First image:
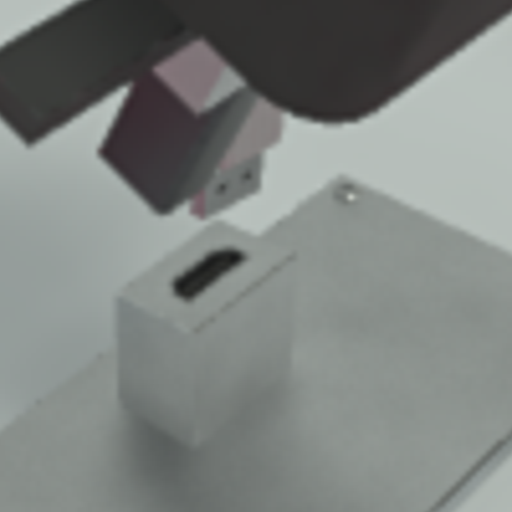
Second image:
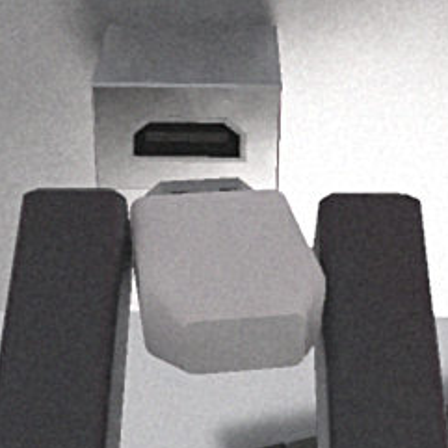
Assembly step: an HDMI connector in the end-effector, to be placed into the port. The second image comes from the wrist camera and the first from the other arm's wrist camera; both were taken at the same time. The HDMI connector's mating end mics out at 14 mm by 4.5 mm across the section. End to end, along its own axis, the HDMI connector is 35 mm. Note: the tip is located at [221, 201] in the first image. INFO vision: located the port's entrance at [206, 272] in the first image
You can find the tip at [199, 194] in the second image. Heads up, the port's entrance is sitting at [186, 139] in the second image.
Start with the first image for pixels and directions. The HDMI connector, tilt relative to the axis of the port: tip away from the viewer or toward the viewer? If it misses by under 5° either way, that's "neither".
Toward
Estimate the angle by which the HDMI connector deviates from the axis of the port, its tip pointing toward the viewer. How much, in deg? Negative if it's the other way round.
9.0
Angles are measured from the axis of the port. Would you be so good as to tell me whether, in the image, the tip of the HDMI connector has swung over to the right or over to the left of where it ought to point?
It has swung 3.6° over to the left.
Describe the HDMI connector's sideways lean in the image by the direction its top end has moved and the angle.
Right, 3.6°
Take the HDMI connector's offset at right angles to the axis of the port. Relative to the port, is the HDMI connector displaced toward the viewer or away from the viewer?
Away from the viewer
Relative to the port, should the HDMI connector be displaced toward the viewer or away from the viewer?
Toward the viewer
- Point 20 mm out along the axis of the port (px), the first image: [205, 169]
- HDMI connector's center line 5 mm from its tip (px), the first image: [223, 173]
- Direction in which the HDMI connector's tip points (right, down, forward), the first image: [-0.07, 0.86, 0.50]
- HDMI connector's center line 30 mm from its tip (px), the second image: [237, 319]
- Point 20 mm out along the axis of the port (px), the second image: [179, 210]
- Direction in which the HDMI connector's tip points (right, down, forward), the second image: [-0.16, -0.45, 0.88]
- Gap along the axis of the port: 13 mm
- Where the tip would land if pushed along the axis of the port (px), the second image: [202, 149]
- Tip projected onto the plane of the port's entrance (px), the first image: [221, 269]
